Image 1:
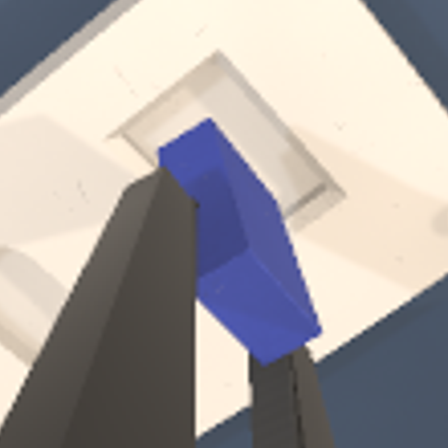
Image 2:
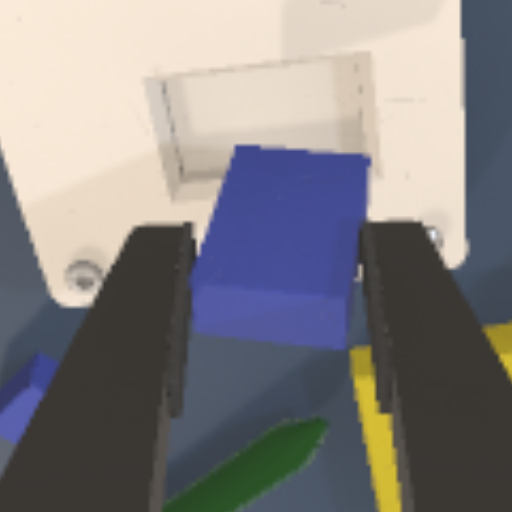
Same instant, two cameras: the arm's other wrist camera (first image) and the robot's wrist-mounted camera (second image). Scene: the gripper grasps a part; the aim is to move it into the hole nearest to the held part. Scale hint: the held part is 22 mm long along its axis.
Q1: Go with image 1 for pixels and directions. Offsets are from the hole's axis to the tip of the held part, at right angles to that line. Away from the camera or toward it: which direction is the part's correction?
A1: Away from the camera.
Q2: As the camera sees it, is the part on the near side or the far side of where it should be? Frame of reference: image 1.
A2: the near side
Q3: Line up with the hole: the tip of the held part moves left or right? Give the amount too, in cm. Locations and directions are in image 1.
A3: 0.1 cm right
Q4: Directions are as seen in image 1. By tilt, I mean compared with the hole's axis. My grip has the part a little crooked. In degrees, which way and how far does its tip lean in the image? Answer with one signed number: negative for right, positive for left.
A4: 5.3°
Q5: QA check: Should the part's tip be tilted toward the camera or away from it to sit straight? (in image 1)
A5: The tip should be tilted 9.2° away from the camera.
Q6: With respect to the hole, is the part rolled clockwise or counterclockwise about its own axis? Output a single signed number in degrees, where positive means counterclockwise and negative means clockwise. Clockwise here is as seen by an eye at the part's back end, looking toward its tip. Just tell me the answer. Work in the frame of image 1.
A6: -6.2
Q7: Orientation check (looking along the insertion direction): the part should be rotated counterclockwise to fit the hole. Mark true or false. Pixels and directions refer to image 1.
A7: True
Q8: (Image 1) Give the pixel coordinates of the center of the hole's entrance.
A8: (227, 169)
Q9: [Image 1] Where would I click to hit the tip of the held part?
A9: (218, 174)
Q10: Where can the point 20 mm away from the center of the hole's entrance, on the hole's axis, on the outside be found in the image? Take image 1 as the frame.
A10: (241, 262)
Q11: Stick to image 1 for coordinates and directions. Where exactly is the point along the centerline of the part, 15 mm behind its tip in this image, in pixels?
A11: (243, 264)
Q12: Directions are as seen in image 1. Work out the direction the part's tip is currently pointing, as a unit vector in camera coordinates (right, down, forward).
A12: [-0.16, -0.55, 0.82]
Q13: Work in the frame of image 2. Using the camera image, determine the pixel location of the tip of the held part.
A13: (303, 174)
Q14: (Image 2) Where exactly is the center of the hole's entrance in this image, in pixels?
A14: (266, 130)
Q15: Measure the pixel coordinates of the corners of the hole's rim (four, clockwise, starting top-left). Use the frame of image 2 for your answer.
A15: (159, 87), (358, 64), (367, 171), (181, 191)
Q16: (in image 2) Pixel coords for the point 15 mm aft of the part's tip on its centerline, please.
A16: (280, 268)
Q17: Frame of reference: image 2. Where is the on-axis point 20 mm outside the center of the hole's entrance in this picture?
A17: (268, 245)
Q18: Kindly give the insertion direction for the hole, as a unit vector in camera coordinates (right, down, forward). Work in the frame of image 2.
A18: [0.00, -0.52, 0.85]
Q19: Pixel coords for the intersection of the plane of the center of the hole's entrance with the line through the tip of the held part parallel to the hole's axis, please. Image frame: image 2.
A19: (300, 134)
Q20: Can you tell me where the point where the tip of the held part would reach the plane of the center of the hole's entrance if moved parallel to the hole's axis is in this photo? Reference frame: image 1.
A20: (214, 143)
